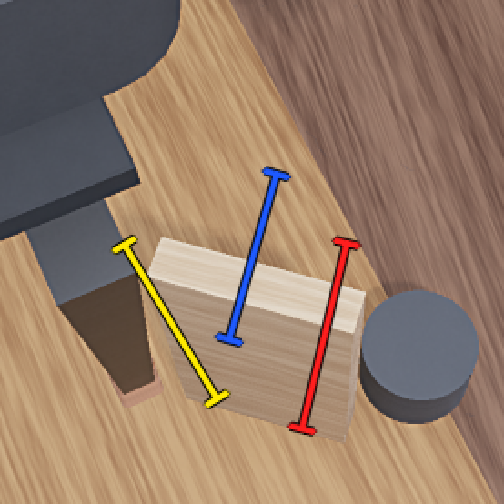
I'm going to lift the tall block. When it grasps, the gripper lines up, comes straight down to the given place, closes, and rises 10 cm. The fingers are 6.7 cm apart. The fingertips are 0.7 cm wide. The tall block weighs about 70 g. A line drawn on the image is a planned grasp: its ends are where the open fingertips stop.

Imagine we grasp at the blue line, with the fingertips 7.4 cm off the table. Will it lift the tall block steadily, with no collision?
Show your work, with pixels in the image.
Open fingertips: [229, 339] and [276, 174]
Way in: a finger hits the tall block at [204, 285].
Answer: No
